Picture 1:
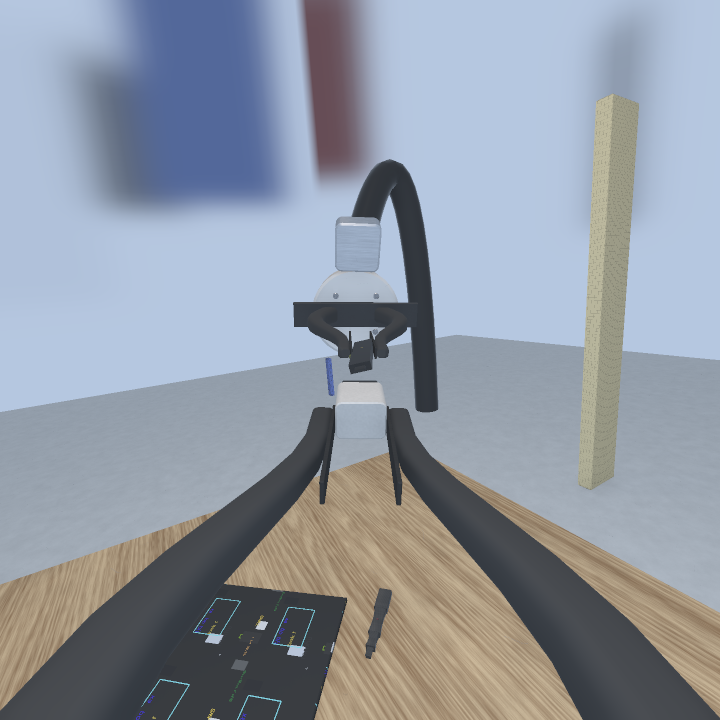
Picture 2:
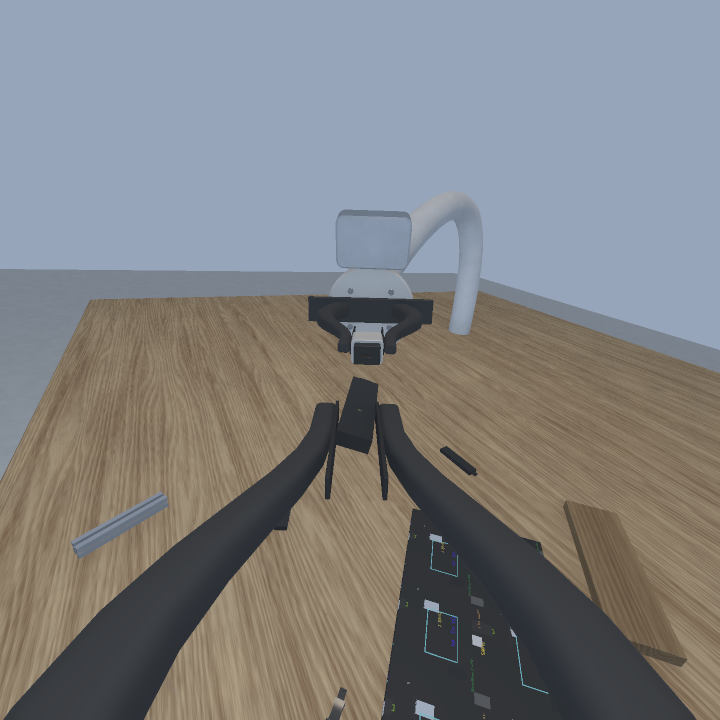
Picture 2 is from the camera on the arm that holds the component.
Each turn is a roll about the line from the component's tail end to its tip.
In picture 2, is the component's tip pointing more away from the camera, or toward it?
Away
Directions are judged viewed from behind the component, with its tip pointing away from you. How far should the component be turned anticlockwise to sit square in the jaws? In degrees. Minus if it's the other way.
14.9
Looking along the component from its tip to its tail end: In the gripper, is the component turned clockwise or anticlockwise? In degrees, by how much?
Anticlockwise, 14.9°
